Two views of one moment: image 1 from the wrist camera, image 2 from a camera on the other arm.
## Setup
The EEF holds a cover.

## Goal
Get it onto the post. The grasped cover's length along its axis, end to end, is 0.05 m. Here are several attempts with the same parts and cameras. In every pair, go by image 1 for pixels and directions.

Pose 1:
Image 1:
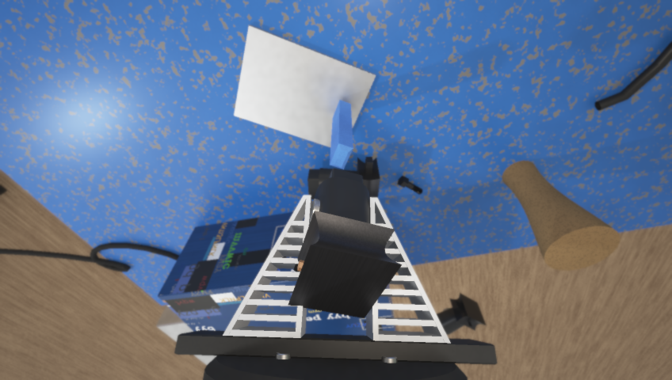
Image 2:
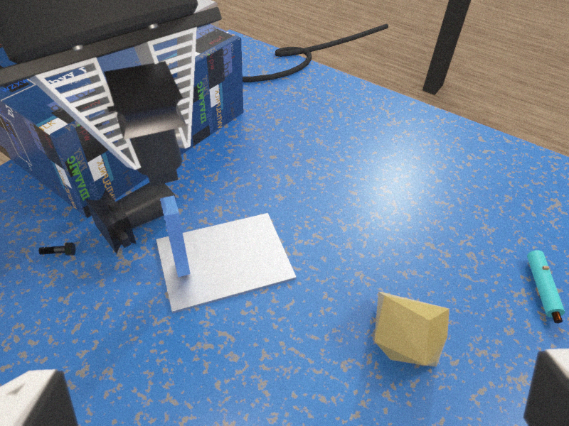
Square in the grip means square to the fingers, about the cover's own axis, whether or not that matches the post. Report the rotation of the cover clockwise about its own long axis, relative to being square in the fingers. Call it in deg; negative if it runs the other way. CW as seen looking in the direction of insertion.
+15

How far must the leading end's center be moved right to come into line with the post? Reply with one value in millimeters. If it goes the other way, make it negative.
-0.1

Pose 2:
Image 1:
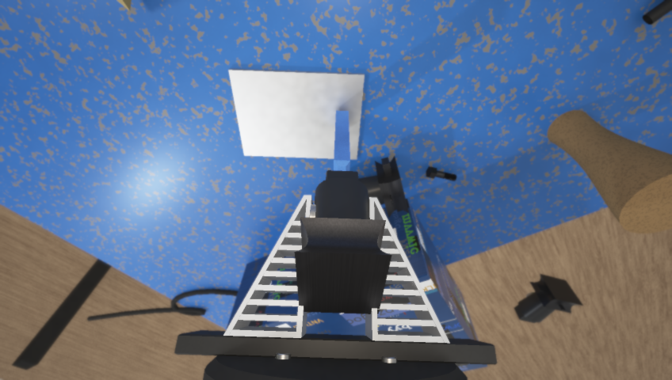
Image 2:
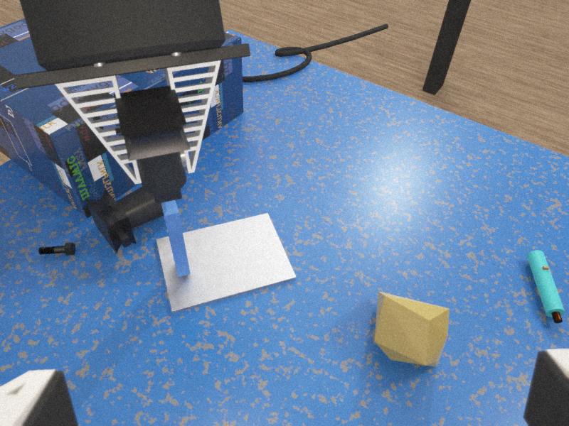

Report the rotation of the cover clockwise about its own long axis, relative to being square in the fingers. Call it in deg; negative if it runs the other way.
0

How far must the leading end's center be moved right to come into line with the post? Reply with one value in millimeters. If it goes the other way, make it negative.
0.0

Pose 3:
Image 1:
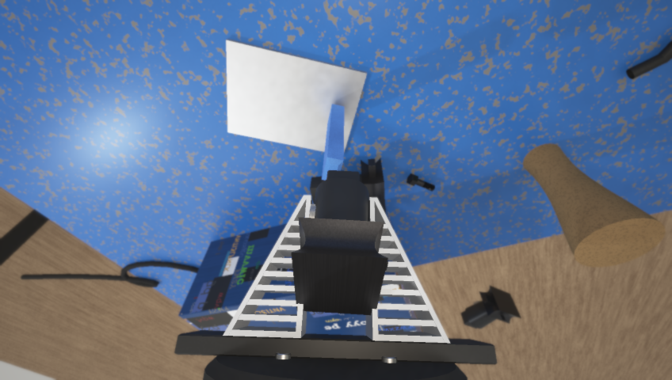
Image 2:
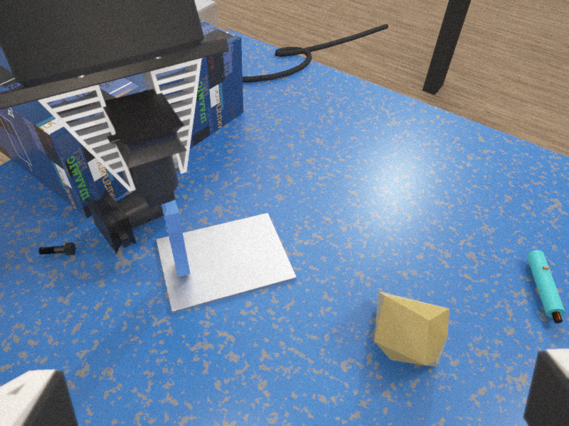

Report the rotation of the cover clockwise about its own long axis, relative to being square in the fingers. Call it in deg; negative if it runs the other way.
0

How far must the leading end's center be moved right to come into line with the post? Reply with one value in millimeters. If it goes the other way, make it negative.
-4.9

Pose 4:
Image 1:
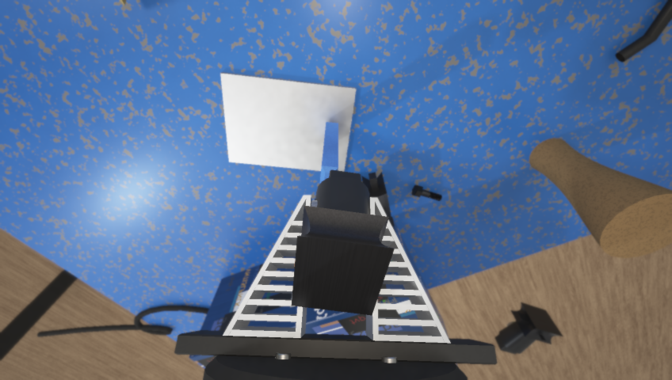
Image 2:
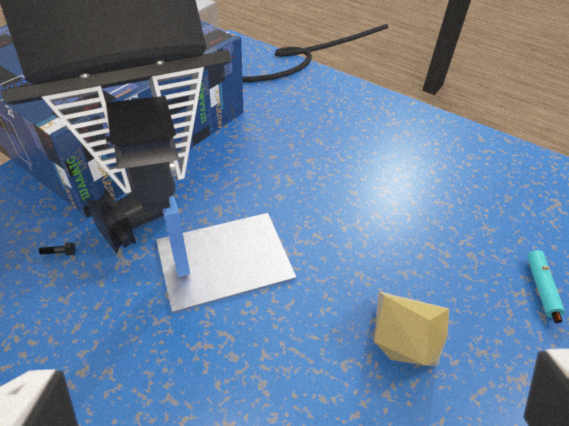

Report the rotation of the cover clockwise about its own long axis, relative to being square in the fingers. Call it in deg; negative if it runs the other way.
+6

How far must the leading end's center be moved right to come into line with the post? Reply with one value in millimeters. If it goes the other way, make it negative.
-6.5

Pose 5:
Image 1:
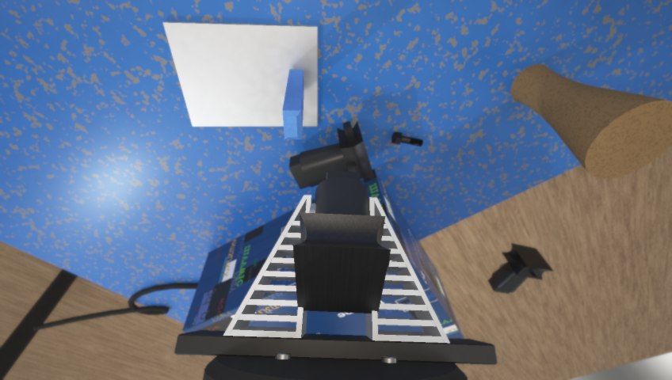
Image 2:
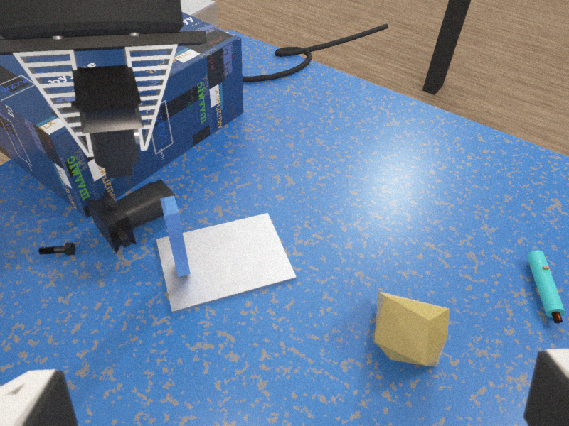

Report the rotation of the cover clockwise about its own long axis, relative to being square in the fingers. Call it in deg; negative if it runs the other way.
0

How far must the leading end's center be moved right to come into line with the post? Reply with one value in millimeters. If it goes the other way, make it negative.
-20.3

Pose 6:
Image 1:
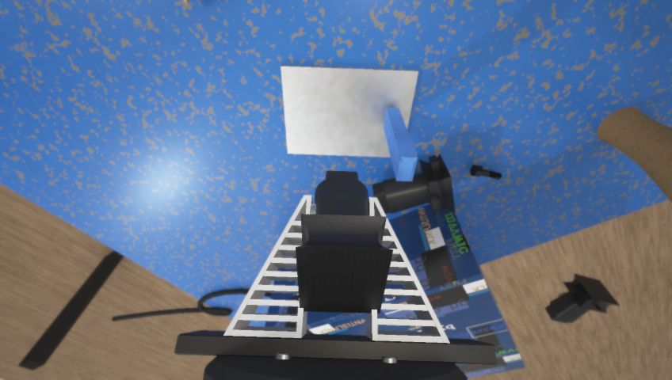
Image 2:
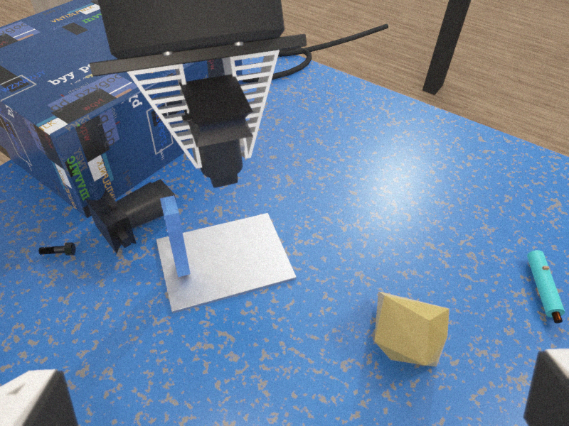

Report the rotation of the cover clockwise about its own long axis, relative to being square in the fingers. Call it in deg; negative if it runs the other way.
0

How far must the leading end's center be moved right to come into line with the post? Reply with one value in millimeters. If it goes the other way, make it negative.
+30.8
